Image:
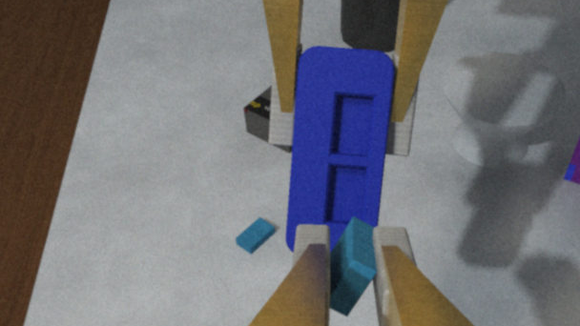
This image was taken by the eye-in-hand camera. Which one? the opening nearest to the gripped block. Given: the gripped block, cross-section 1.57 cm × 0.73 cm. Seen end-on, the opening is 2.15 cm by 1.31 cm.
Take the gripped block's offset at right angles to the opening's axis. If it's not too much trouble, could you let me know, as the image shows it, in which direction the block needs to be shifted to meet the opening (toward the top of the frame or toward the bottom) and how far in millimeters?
Toward the top of the frame, 4.9 mm
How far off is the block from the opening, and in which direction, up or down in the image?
4.9 mm down
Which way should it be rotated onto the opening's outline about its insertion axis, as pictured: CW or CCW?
CCW
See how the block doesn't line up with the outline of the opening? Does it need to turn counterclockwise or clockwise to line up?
counterclockwise
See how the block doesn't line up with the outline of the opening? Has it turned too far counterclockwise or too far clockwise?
clockwise
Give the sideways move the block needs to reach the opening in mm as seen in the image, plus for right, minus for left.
-0.9 mm
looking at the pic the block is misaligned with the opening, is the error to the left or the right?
to the right
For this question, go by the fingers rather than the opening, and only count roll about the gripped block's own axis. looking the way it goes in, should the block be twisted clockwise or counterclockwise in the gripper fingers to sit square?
counterclockwise
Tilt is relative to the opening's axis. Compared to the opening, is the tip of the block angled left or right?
Right.
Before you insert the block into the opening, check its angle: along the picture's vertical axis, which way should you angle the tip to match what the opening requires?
Down
